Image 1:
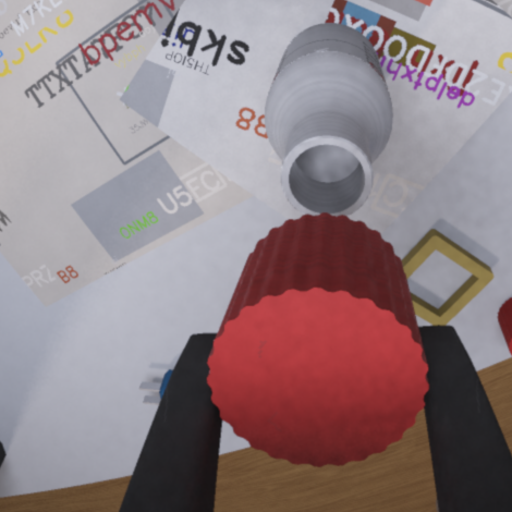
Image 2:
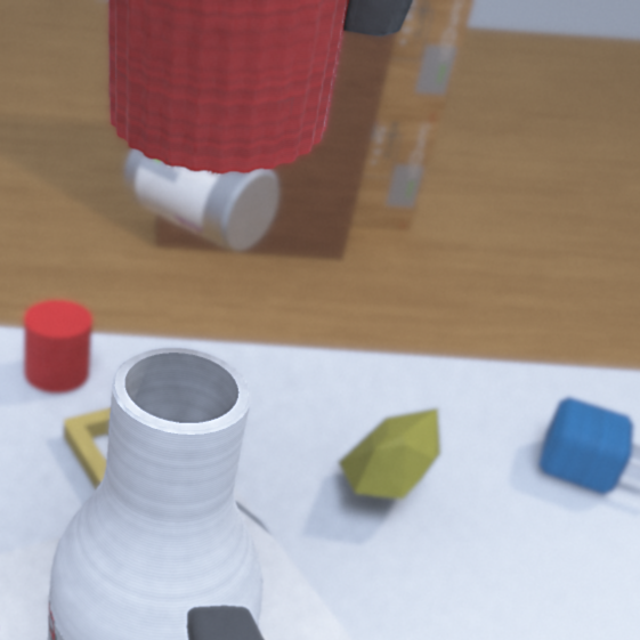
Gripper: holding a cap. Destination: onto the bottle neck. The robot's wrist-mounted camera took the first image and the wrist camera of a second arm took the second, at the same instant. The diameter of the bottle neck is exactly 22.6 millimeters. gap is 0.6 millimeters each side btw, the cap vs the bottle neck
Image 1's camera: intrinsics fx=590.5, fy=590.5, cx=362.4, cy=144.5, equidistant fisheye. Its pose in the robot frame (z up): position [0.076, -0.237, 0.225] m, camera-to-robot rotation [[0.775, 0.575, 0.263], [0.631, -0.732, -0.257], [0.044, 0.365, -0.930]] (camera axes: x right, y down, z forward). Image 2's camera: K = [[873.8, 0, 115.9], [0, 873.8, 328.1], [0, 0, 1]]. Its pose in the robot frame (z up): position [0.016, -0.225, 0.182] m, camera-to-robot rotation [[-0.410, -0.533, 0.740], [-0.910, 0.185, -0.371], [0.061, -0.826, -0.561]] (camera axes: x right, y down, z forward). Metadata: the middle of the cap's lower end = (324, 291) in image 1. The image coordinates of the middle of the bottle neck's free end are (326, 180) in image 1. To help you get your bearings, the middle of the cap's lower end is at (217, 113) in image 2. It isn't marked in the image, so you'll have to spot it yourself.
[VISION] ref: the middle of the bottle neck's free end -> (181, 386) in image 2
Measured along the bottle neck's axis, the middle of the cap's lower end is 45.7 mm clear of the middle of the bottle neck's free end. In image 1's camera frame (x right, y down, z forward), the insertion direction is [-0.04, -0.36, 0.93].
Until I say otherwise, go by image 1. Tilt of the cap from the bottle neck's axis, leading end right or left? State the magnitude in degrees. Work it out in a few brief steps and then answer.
Leading end at (324, 291)
20 mm back along its center line: (319, 351)
If it were straight, that would be at (322, 370)
The difference has a component of 3.3 px left
At about 7.01 px/mm, that's 3.3 / 7.01 = 0.5 mm
Its tail end leans asin(0.5 / 20) = 1° that way, so its leading end points right
=> right, 1°
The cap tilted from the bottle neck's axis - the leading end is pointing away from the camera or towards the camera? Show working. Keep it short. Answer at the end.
If it were straight, the cap would be seen about 36° from end-on
It's seen about 26° from end-on
Its tail end leans 36 - 26 = 10° towards the camera, so its leading end points away from the camera
=> away
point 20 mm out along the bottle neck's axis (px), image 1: (325, 220)
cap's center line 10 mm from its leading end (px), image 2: (223, 42)
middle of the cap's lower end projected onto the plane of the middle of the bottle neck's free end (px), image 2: (181, 385)
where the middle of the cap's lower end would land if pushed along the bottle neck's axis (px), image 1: (326, 180)
